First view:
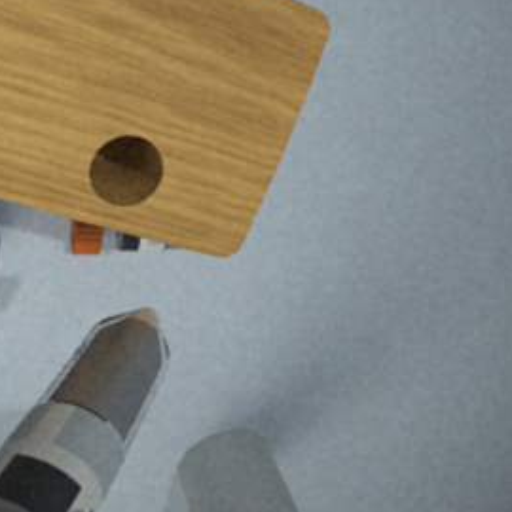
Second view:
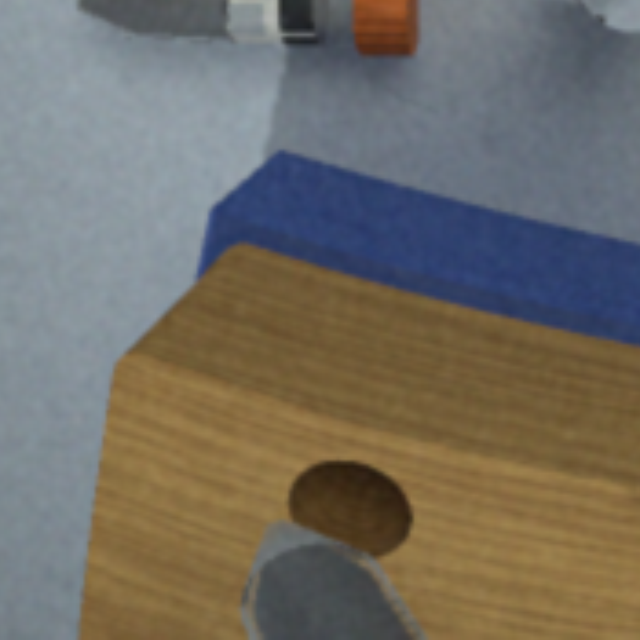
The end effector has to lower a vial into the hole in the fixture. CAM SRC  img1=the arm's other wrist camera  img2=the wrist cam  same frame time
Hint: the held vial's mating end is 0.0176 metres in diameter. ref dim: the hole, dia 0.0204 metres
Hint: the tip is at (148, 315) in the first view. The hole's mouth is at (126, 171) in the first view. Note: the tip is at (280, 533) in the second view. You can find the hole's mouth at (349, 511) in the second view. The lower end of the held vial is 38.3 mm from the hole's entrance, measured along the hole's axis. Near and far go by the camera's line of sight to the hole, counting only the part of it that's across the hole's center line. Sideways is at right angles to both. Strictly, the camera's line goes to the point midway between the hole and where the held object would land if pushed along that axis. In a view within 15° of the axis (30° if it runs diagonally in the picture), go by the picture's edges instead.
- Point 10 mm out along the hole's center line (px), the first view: (134, 185)
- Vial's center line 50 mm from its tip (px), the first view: (57, 466)
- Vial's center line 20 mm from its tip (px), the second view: (326, 622)
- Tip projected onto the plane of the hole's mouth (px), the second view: (338, 408)
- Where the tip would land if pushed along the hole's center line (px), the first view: (119, 238)
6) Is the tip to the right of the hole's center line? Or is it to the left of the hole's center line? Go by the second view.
Left
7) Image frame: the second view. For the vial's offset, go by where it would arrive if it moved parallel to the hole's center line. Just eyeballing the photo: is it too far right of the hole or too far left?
It's too far left.
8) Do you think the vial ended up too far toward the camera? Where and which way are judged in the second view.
Yes
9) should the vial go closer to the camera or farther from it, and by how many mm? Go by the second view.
farther from the camera, 18.3 mm
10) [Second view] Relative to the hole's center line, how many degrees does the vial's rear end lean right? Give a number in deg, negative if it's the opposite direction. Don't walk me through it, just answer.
26.3
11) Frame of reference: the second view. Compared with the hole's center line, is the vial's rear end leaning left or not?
No
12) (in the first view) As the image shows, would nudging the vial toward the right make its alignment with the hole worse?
No
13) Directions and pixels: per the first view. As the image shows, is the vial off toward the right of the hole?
No
